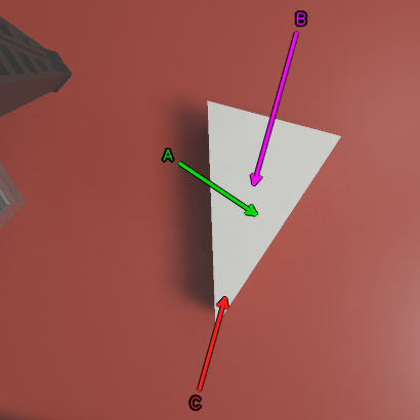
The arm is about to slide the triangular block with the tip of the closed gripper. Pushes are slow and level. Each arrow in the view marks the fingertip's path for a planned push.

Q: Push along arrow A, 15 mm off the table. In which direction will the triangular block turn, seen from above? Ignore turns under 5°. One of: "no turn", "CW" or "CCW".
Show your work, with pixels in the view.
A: The push goes from [180, 163] to [255, 213].
In the view, it goes mostly right.
The center of mass is at [255, 189].
The push's line passes below the center of mass.
Pushing right, below the center of mass, turns it counterclockwise.
Answer: CCW
